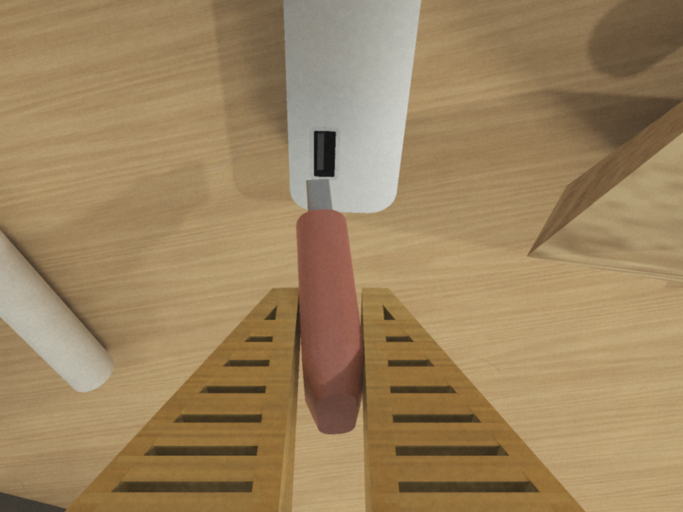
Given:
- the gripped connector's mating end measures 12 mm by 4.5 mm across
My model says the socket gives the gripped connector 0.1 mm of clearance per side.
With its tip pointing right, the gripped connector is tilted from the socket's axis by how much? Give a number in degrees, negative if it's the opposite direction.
-5
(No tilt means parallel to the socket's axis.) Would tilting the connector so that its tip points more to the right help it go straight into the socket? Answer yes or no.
yes
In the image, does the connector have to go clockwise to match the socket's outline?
Yes.
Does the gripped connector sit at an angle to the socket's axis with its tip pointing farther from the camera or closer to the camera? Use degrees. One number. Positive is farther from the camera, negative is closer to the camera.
0
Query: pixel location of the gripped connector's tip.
(318, 202)
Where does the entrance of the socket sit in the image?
(324, 154)
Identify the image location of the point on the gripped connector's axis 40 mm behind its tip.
(333, 373)
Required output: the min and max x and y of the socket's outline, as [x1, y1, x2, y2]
[313, 130, 336, 177]
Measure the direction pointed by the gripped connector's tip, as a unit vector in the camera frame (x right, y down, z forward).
[-0.08, -0.71, 0.70]
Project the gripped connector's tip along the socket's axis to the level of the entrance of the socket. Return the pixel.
(320, 153)
